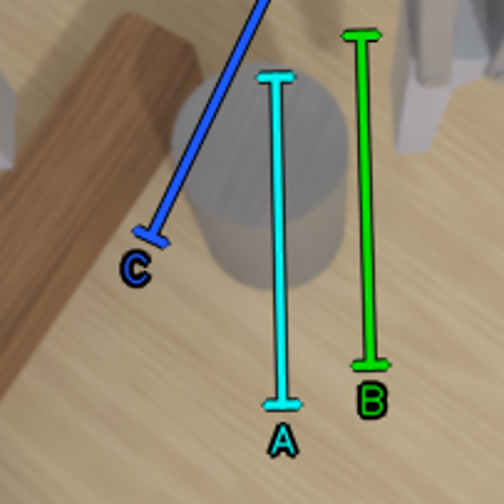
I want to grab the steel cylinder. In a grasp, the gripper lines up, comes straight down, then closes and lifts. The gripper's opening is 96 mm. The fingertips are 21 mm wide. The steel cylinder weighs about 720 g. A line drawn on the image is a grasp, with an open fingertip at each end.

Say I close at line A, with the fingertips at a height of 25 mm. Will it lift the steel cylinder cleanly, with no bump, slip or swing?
Yes.
